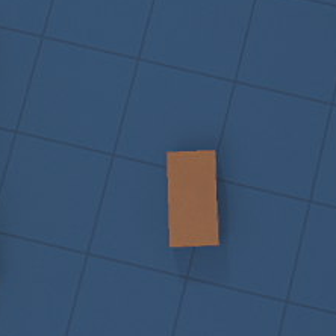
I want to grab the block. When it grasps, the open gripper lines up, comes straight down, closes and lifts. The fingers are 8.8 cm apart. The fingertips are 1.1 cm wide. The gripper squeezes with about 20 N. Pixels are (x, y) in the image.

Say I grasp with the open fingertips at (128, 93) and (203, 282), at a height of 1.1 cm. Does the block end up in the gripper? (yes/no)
no
